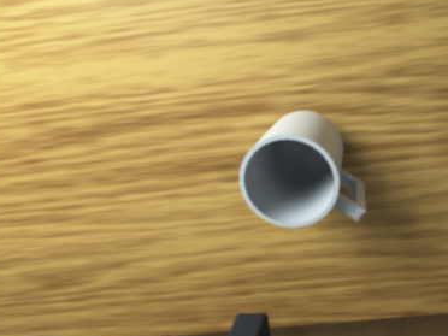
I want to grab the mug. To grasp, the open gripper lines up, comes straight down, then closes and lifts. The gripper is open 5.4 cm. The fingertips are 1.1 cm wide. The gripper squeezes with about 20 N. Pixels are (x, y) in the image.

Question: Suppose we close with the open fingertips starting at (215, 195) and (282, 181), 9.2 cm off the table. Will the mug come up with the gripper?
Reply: Yes
